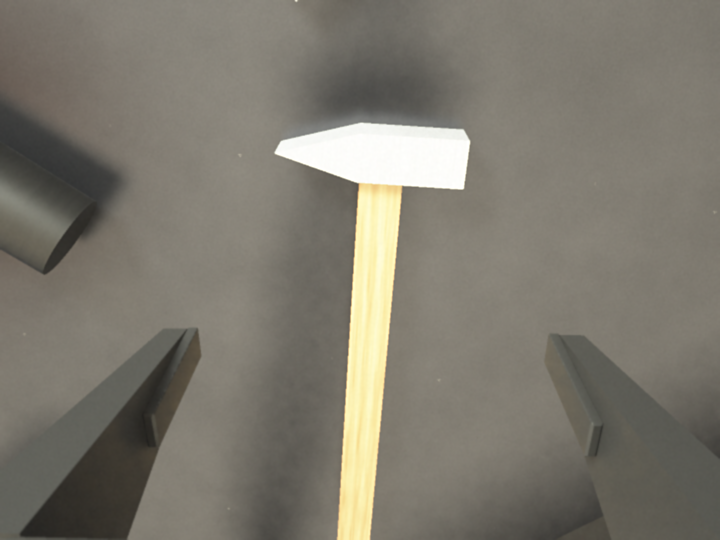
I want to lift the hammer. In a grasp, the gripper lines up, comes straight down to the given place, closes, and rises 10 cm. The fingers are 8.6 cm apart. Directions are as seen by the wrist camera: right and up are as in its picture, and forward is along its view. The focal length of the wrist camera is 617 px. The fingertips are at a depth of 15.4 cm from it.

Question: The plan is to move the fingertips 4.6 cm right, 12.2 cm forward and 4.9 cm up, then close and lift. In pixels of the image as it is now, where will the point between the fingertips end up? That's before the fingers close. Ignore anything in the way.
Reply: [469, 202]

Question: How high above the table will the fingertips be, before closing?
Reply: 0.6 cm

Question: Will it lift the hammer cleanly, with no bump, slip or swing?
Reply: No

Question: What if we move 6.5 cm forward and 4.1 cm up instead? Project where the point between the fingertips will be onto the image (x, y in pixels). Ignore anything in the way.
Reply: [368, 207]

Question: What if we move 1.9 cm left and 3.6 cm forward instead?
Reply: [308, 330]

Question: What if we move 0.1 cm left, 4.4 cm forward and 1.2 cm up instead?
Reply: [365, 291]

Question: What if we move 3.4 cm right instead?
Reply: [506, 344]

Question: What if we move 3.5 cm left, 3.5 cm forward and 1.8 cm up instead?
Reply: [255, 272]

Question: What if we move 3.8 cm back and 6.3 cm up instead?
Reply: [375, 34]
